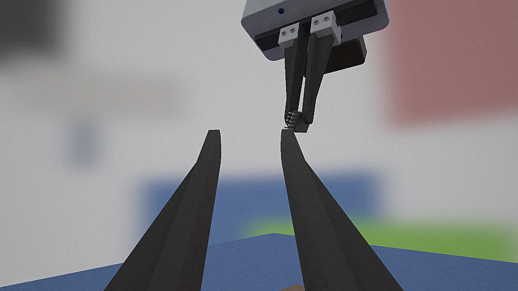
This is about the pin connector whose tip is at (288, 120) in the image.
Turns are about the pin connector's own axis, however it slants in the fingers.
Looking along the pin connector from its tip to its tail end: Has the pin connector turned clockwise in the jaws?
Yes
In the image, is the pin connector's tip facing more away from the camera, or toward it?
Toward
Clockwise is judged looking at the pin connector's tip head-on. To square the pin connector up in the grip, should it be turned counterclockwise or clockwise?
Counterclockwise
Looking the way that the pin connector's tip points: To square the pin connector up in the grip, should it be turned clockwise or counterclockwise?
Clockwise
